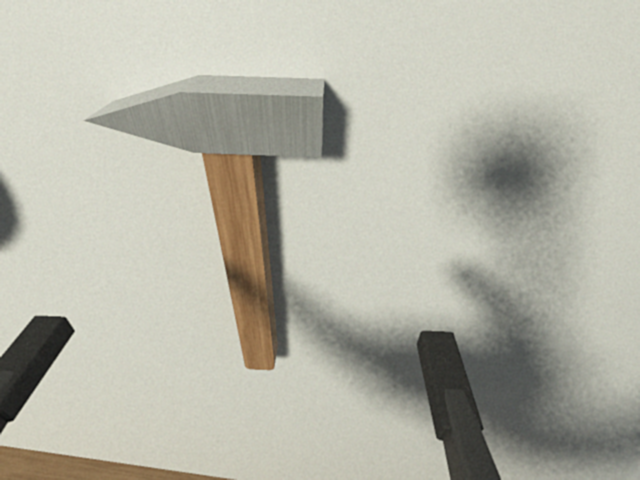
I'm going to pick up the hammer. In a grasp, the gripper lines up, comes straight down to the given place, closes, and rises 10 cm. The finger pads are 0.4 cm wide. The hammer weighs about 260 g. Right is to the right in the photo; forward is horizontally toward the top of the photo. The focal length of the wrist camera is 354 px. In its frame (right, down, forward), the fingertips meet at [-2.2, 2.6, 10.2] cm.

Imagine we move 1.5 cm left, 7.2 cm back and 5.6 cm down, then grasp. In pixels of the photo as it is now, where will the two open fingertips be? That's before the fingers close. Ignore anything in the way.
[162, 323] and [346, 330]

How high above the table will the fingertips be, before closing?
2.3 cm

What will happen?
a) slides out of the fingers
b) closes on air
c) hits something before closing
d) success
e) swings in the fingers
b

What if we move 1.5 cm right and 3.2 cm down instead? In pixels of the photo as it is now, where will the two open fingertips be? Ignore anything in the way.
[163, 251] and [442, 262]

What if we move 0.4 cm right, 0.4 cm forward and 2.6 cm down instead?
[122, 254] and [416, 265]

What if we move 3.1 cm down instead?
[122, 252] and [401, 262]
